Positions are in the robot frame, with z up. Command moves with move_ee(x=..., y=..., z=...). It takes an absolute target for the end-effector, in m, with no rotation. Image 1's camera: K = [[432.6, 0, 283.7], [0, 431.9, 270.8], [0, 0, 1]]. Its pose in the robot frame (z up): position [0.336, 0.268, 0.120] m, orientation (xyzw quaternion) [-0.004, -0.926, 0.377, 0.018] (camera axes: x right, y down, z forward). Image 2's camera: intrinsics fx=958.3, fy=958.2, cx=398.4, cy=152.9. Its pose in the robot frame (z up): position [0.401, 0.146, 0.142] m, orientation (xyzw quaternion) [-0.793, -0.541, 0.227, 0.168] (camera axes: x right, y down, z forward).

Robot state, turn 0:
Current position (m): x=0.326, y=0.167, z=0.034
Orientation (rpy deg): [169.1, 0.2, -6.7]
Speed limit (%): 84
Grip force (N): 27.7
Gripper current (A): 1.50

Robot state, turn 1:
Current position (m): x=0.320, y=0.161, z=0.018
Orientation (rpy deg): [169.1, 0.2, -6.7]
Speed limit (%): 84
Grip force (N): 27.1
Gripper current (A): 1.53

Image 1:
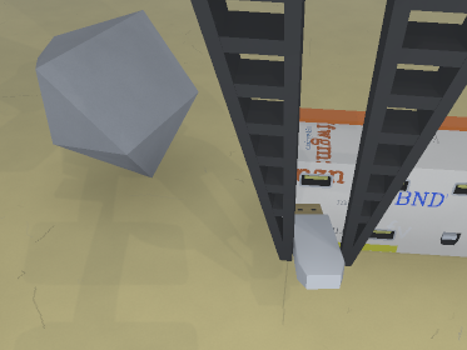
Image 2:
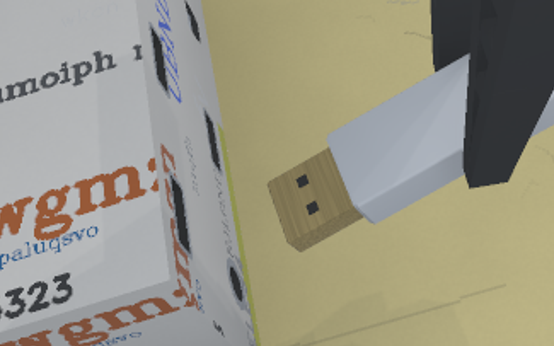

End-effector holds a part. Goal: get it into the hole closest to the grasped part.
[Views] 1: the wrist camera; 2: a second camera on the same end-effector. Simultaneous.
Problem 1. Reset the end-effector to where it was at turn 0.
move_ee(x=0.326, y=0.167, z=0.034)
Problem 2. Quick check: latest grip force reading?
27.1 N
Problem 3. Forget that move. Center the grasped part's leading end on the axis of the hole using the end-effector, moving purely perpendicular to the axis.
move_ee(x=0.316, y=0.161, z=0.021)
